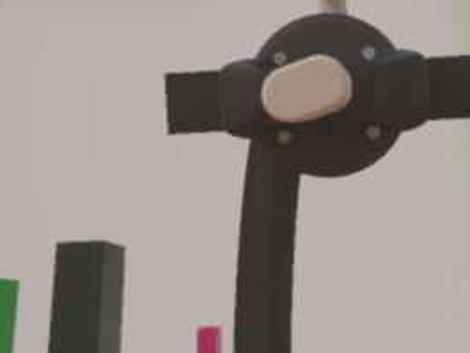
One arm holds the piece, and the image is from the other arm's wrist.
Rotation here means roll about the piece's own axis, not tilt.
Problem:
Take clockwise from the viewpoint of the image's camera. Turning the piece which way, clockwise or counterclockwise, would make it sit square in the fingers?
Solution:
clockwise
